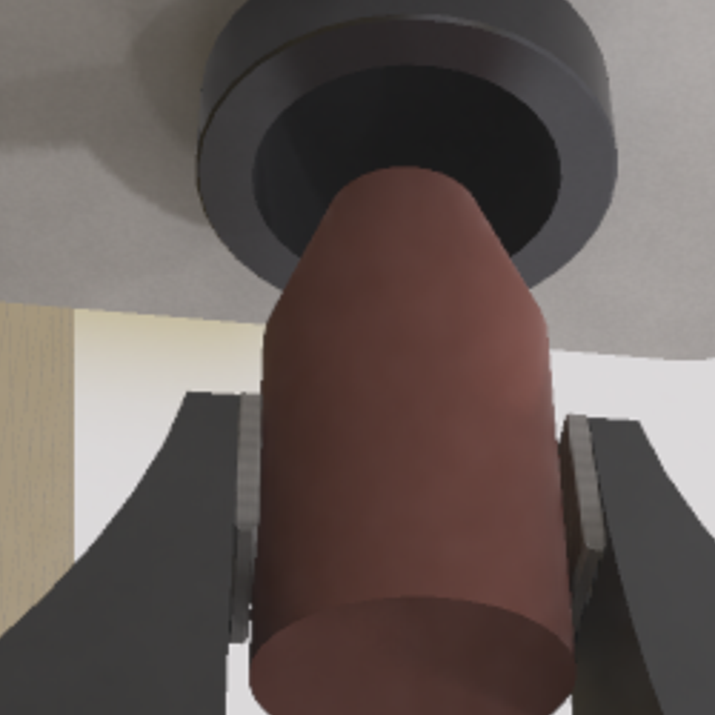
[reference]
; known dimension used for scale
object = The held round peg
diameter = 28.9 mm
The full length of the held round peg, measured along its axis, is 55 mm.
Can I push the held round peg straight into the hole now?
Yes. It's lined up and straight, so push it straight in.
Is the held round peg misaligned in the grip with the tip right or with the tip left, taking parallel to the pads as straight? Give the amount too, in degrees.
0 degrees
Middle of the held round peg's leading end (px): (403, 222)
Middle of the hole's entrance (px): (406, 184)
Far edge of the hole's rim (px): (408, 287)
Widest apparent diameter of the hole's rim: 308 px
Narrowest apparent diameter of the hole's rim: 221 px
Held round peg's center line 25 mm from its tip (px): (407, 407)
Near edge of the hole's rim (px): (404, 65)
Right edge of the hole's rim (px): (561, 181)
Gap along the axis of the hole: 5.7 mm
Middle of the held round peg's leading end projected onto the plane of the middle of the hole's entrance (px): (402, 184)
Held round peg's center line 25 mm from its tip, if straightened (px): (407, 407)
